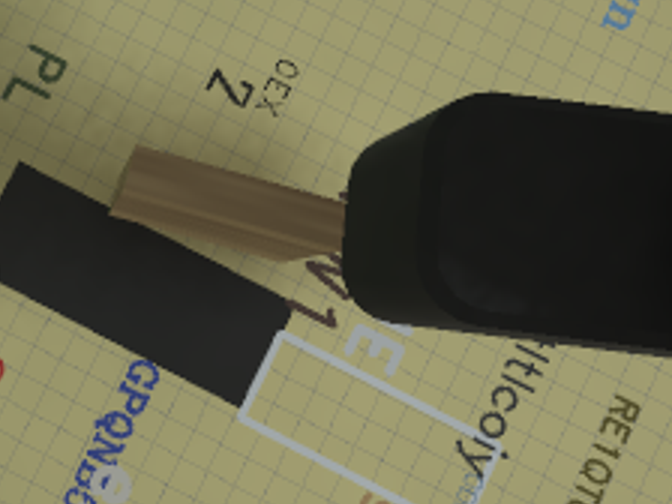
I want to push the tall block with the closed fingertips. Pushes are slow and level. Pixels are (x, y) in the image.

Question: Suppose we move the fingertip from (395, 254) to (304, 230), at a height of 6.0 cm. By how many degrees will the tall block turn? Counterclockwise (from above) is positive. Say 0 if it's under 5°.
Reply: 0
